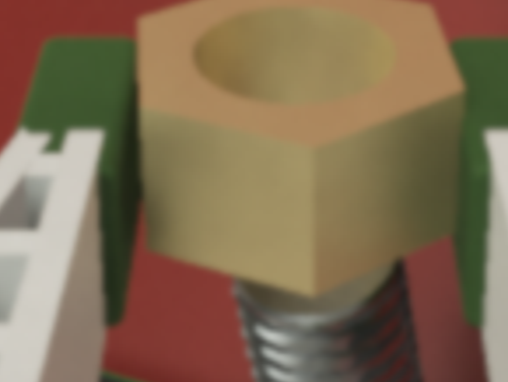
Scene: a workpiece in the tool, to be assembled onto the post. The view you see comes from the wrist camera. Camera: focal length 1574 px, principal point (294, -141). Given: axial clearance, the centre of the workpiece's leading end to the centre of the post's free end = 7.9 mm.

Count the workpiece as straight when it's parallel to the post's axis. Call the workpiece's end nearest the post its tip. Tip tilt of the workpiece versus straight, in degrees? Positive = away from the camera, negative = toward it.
-9.0°
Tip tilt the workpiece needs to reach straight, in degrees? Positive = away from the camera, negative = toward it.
+9.0°
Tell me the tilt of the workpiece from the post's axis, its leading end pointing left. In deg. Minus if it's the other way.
9.6
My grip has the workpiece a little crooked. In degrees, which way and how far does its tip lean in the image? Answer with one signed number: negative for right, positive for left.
9.6°
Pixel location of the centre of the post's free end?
(315, 252)
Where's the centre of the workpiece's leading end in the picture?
(294, 192)
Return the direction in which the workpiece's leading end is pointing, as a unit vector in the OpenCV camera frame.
[0.00, 0.93, 0.37]
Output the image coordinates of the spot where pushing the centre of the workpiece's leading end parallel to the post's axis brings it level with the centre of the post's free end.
(307, 257)
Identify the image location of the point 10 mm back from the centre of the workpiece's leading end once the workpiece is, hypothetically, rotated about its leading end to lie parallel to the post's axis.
(276, 103)
